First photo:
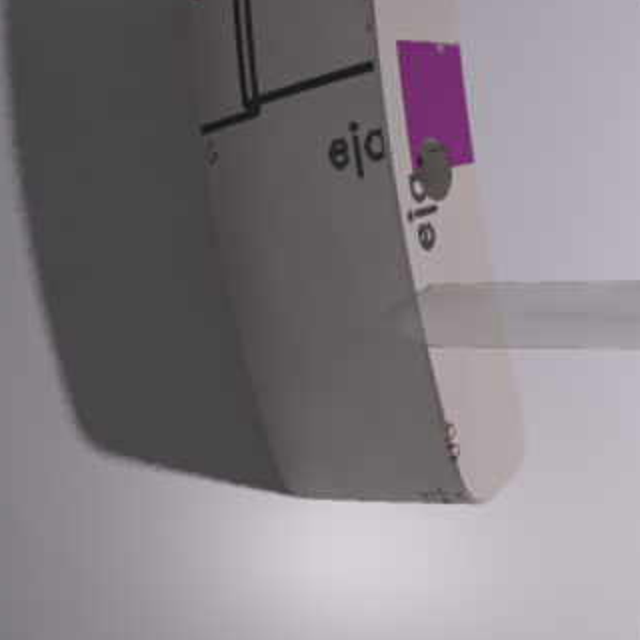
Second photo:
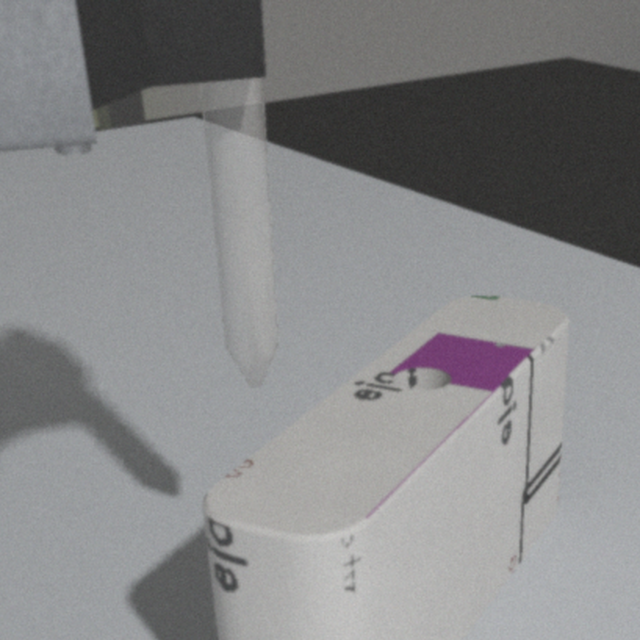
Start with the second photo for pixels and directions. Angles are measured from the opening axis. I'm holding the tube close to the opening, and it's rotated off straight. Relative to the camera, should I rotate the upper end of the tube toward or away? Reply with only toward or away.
away

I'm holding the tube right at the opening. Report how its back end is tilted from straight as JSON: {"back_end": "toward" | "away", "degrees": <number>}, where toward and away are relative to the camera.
{"back_end": "toward", "degrees": 7.1}

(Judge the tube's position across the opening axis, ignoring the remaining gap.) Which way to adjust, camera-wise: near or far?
Far.

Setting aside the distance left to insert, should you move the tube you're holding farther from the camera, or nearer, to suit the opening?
Farther

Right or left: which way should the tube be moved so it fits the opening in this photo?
right
